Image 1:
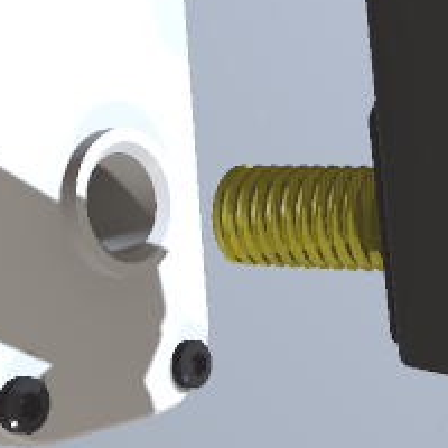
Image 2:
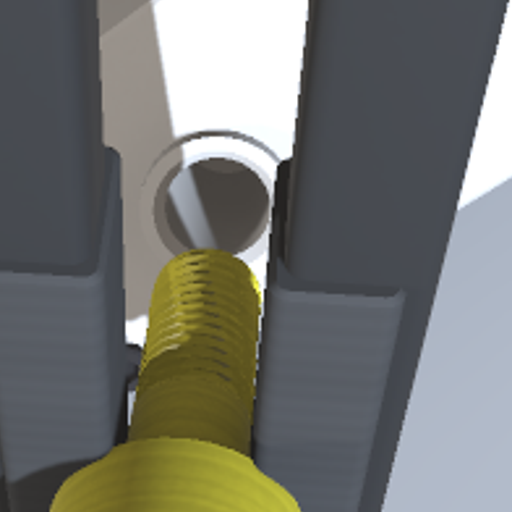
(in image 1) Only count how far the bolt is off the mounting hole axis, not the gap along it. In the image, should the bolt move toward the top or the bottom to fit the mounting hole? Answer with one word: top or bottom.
top
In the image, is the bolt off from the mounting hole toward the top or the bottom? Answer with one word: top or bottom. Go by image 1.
bottom
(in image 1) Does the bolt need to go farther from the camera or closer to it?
Closer to the camera, by 2.6 mm.
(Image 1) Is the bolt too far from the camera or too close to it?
Too far from the camera, by 2.6 mm.
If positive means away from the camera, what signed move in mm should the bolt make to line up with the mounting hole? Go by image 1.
-2.6 mm
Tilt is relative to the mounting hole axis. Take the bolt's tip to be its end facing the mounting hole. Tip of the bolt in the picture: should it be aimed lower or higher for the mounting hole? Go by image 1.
lower
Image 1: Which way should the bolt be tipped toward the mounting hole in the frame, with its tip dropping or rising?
dropping
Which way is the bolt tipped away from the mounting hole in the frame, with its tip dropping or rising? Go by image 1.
rising
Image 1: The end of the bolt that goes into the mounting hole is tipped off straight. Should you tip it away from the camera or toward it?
away
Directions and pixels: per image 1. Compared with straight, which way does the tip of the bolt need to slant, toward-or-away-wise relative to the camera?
Away from the camera
